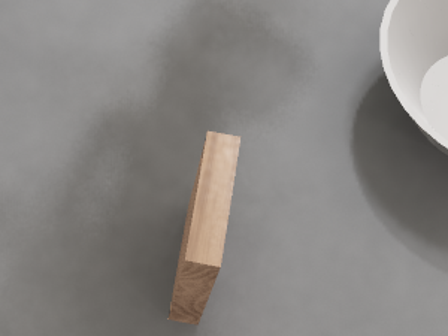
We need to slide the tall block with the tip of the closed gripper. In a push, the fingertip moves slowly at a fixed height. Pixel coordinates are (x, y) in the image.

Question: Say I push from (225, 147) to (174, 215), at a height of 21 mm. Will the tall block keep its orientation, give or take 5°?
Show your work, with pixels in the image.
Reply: In the image, it goes mostly down.
The center of mass is at (202, 233). Projected to the push's height, it's at (198, 246).
The push's line passes left of the center of mass.
Pushing down, left of the center of mass, turns it counterclockwise.
Answer: No
